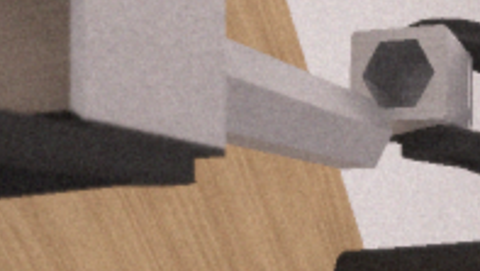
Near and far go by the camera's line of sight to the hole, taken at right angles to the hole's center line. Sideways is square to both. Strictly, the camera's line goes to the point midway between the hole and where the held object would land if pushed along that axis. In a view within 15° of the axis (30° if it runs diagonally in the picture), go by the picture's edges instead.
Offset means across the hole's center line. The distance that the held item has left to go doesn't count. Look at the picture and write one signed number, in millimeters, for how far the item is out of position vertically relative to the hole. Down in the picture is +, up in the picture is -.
+16.6 mm
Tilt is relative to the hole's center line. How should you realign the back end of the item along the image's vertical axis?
Tilt it up
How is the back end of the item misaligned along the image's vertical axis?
Tilted down
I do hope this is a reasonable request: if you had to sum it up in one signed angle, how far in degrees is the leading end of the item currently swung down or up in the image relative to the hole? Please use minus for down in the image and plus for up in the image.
+5°
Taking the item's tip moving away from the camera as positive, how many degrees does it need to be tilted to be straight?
6°
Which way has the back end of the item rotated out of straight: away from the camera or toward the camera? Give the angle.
Away from the camera, 6°
